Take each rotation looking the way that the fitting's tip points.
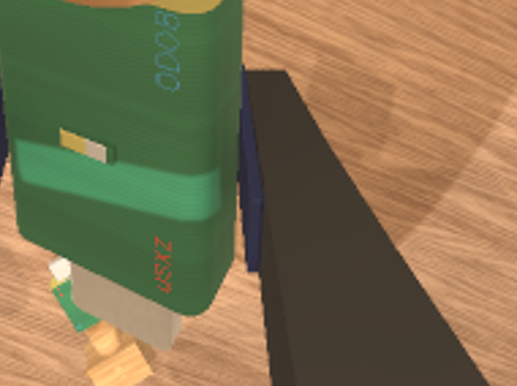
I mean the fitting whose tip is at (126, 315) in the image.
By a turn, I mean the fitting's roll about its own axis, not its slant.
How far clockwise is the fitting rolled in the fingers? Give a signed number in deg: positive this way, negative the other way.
27
